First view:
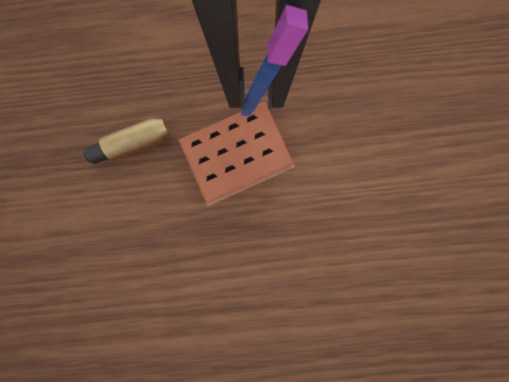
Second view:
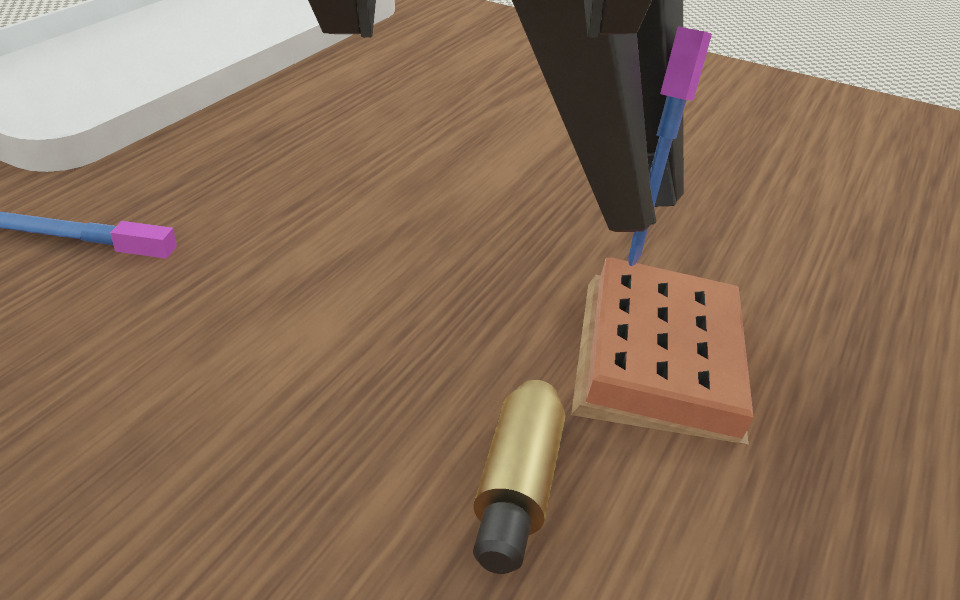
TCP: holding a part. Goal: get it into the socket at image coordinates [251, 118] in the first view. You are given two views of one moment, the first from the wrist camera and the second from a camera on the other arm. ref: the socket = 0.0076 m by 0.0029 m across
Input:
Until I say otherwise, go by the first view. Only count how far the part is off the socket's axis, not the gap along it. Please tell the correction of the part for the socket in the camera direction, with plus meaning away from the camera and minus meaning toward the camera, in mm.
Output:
+1.0 mm

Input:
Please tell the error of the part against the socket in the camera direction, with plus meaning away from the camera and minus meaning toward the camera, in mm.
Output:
-1.0 mm

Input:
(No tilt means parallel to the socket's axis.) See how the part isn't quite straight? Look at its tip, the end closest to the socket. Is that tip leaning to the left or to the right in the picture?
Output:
Left

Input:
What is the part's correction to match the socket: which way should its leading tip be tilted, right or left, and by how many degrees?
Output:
Right, 18.1 degrees

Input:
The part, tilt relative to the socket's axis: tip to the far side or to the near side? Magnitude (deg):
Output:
Near side, 6.6 degrees

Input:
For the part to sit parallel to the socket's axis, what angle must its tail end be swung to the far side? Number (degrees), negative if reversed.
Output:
-6.6

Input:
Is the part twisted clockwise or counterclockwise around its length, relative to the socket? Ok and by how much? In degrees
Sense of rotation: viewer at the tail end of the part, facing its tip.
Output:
Clockwise, 24.4 degrees

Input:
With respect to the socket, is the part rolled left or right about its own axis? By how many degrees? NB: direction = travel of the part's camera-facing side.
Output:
Left, 24.4 degrees

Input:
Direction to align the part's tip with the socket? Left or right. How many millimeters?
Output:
Right, 4.2 mm

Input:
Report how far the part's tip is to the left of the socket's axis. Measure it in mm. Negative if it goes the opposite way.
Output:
4.2

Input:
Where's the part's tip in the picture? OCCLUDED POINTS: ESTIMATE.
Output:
(244, 115)

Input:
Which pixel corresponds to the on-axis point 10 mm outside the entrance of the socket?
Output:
(251, 112)

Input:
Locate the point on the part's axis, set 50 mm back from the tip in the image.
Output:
(275, 57)

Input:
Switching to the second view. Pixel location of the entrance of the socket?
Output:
(626, 280)

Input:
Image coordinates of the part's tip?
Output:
(631, 265)

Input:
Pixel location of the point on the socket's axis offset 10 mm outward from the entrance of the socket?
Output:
(634, 255)

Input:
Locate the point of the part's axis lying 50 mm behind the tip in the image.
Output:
(675, 101)

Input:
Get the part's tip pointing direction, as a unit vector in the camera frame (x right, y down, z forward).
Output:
[-0.19, 0.93, 0.33]

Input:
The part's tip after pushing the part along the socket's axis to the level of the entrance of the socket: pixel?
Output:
(624, 288)

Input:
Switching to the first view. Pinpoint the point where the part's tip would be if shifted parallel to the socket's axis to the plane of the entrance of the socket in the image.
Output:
(245, 120)
